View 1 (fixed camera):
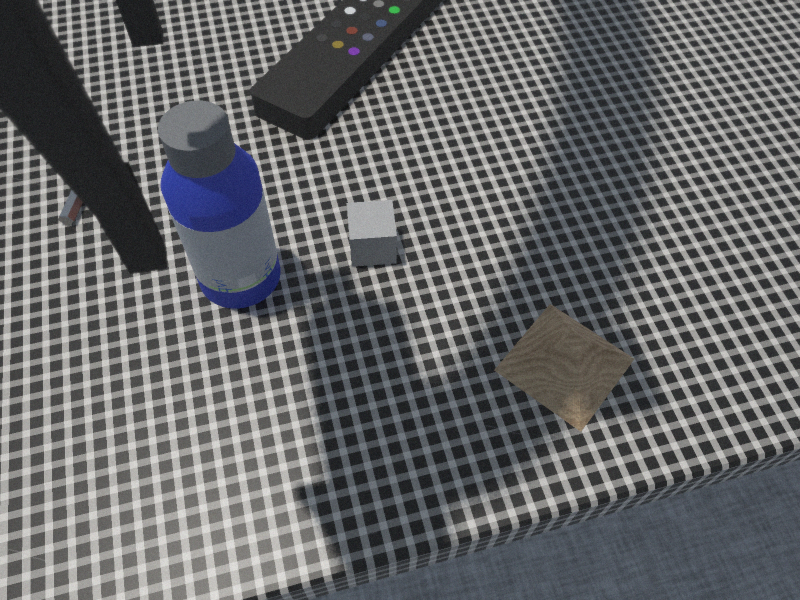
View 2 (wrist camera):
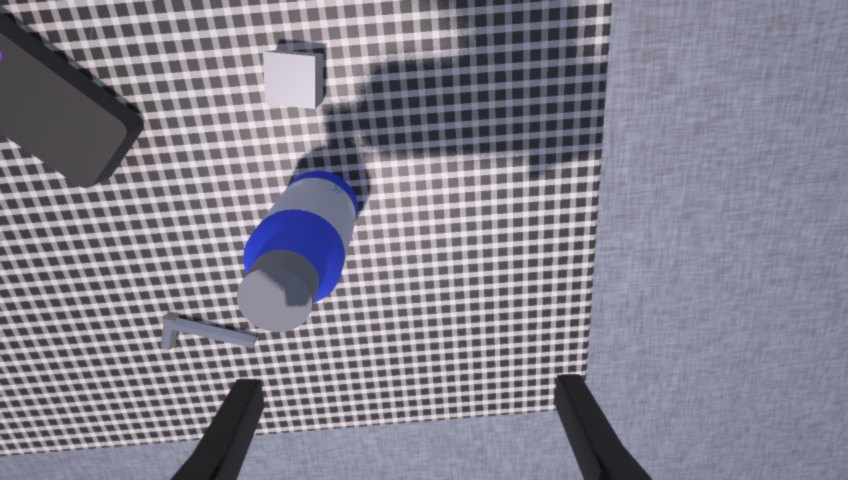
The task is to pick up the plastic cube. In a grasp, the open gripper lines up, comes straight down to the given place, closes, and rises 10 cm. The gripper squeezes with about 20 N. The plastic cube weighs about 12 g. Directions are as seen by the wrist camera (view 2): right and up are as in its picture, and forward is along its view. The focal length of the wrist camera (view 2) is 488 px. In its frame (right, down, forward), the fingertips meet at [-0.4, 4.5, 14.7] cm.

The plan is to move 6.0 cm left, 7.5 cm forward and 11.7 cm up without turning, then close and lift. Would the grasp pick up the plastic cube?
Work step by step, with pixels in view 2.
Open fingertips: [185, 83] and [379, 83]
Their height above the table: 3.4 cm
Way in: clear.
Between the pads: nothing. They close 1.0 cm short of it.
Answer: No
